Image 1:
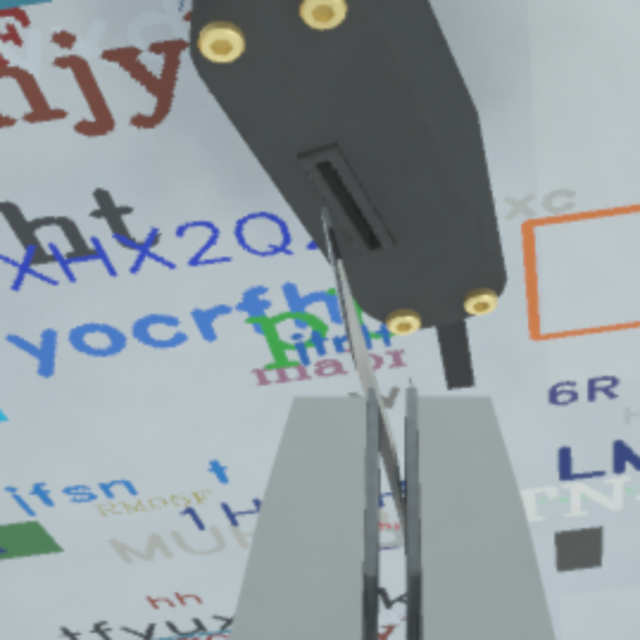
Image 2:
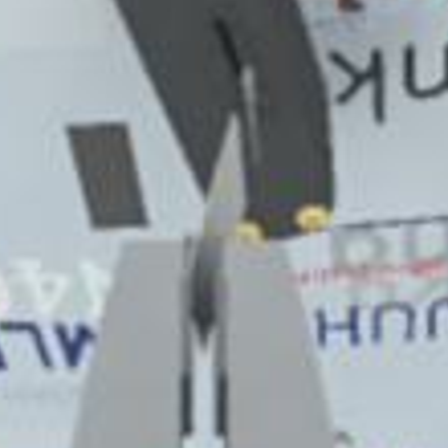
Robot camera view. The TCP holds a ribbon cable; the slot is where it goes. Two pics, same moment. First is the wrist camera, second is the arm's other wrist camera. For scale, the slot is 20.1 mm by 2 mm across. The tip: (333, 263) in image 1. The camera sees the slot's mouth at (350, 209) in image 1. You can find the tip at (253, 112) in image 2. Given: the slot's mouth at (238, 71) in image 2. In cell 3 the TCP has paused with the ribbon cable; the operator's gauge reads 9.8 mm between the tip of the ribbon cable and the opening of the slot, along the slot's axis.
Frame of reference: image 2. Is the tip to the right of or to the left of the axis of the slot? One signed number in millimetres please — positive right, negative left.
+2.6

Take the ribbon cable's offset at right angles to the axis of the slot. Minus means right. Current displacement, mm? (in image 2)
-2.6 mm

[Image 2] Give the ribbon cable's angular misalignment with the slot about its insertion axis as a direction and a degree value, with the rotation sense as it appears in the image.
clockwise 16 deg

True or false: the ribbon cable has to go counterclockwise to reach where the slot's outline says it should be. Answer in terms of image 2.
True.

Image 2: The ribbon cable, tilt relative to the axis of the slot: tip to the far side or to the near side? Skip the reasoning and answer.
Near side

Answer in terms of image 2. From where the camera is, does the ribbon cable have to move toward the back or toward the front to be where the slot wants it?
front

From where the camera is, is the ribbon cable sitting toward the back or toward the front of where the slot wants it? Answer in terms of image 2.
back

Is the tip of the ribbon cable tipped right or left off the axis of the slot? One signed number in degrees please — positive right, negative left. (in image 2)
+9

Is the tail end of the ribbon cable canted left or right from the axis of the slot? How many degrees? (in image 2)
Left, 9°

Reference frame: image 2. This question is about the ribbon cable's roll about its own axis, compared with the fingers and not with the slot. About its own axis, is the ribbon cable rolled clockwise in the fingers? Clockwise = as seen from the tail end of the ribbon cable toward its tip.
No
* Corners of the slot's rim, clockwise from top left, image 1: (314, 165), (329, 161), (383, 248), (369, 252)
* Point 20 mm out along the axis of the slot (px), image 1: (358, 333)
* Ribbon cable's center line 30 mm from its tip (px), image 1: (386, 445)
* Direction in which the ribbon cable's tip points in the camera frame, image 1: [-0.23, -0.57, 0.79]
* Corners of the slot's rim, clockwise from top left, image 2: (212, 20), (224, 17), (263, 119), (252, 122)
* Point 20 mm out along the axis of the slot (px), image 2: (233, 144)
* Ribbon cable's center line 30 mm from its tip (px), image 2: (208, 270)
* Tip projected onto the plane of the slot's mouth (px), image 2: (254, 78)
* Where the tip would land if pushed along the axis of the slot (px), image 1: (331, 204)
